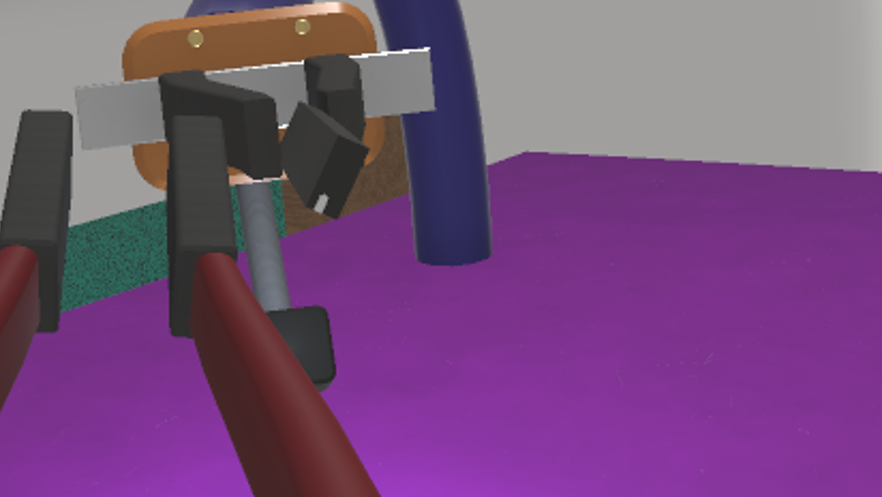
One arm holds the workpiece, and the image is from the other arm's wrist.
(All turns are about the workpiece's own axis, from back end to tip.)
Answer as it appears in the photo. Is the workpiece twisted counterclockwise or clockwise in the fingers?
Clockwise
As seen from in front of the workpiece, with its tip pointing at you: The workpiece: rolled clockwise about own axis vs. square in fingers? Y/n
Yes
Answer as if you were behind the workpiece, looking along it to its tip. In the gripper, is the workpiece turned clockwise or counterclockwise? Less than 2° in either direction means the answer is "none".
Counterclockwise
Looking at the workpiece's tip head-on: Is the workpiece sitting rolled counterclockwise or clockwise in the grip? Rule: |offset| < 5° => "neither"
Clockwise
